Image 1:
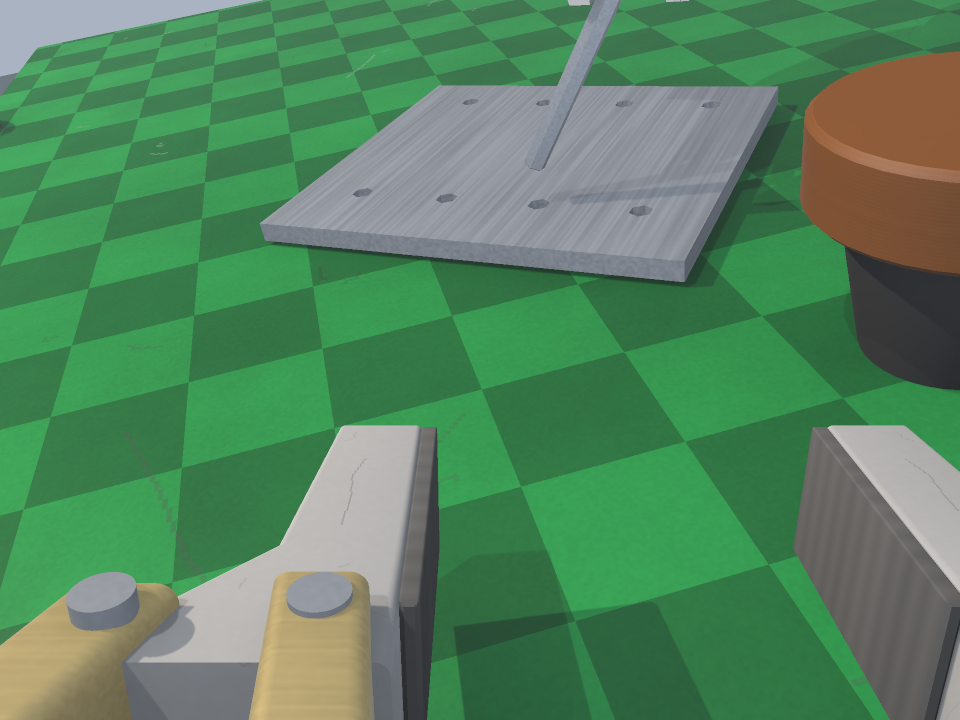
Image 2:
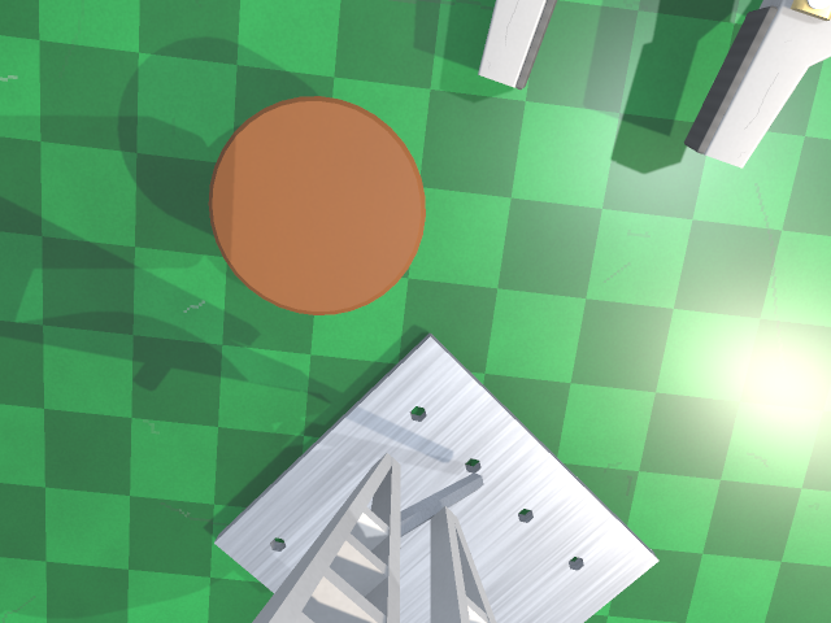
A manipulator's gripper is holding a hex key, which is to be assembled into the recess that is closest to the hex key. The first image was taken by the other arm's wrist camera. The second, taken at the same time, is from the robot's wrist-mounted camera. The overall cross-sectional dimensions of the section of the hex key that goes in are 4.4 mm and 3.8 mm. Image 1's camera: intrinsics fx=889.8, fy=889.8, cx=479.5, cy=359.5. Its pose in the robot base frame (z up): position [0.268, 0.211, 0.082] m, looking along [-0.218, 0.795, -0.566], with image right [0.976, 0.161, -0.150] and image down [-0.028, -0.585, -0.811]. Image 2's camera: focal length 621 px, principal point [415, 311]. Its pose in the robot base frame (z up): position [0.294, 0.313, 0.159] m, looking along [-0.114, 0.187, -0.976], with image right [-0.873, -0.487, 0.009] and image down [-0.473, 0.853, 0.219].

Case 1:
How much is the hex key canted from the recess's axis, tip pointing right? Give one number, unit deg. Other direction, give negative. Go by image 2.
20
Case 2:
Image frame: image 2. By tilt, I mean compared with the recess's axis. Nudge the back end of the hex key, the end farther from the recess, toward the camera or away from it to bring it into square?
Away from it
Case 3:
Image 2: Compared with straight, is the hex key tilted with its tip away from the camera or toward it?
It's tilted with its tip away from the camera.
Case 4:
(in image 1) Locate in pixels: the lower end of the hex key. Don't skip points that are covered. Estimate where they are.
[534, 165]
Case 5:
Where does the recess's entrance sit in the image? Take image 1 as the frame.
[538, 204]
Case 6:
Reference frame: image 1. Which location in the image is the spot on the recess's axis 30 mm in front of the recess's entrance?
[520, 52]
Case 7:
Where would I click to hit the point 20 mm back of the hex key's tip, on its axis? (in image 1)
[575, 72]
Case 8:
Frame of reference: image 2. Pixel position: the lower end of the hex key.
[476, 481]
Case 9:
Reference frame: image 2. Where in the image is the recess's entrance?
[473, 465]
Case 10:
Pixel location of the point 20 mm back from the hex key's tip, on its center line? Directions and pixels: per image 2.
[448, 496]
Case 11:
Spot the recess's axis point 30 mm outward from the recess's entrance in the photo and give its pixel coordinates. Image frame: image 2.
[486, 528]
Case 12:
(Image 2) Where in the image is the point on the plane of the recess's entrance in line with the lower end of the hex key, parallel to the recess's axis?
[473, 466]
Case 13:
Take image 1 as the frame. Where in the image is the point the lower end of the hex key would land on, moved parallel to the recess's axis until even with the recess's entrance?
[538, 204]
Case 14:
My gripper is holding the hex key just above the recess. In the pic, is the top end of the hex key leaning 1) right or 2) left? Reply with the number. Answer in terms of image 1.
1
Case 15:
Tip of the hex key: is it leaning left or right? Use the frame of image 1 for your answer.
Left.
